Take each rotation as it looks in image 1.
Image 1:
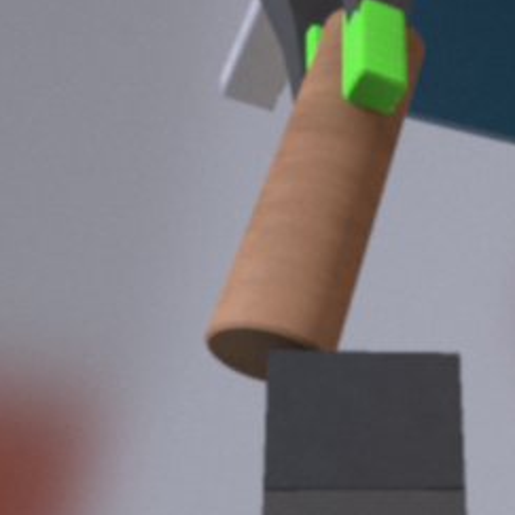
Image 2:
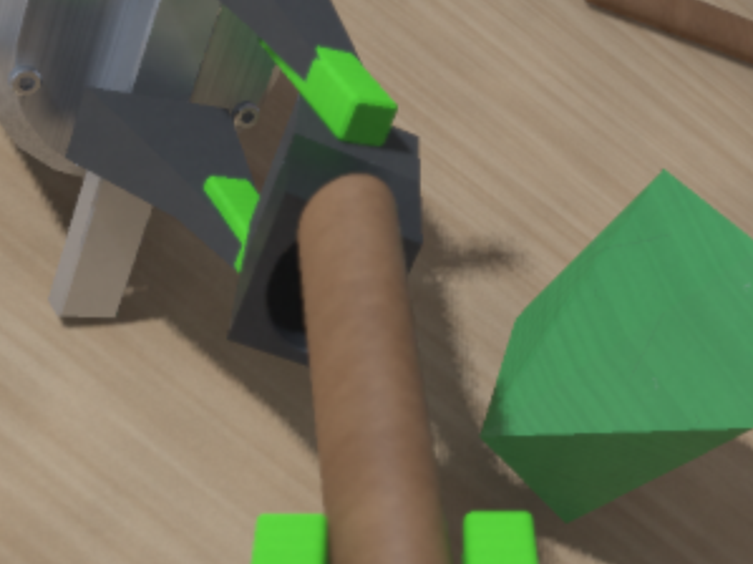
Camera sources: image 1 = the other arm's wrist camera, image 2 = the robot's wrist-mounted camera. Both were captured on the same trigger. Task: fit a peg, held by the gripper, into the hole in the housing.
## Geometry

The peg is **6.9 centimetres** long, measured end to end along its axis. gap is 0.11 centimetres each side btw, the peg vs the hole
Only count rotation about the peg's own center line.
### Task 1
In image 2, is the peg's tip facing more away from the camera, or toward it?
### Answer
away
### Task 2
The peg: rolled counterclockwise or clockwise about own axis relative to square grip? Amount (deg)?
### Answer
counterclockwise, 19 deg
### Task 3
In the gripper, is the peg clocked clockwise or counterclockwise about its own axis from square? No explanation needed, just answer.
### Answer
counterclockwise
